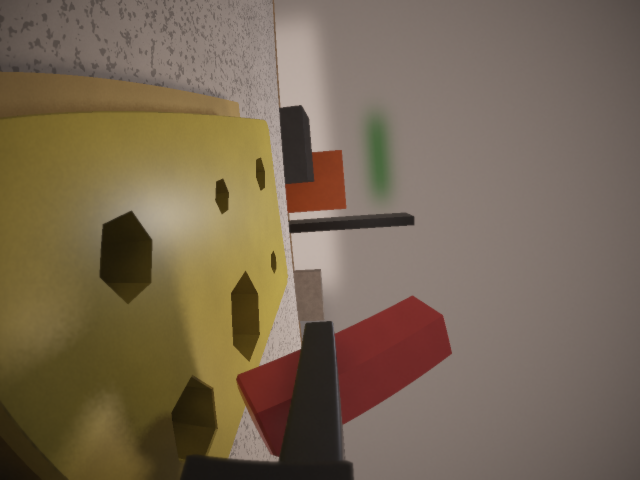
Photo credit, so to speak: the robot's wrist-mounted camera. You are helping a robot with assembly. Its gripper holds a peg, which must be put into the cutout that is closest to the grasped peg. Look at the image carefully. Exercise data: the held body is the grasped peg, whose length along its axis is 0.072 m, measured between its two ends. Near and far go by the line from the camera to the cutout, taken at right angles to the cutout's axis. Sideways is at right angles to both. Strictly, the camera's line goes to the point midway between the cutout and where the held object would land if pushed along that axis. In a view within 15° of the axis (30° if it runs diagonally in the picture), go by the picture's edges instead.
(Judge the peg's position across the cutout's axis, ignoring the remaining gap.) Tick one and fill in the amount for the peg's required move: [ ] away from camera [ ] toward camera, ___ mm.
Toward camera, 1.1 mm
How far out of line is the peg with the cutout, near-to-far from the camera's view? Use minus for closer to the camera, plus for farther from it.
+1.1 mm
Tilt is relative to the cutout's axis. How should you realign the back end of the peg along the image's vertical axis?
Tilt it down
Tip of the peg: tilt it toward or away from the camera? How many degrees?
Away, 20°
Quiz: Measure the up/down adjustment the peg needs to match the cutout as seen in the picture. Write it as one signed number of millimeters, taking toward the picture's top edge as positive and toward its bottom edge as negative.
-3.2 mm
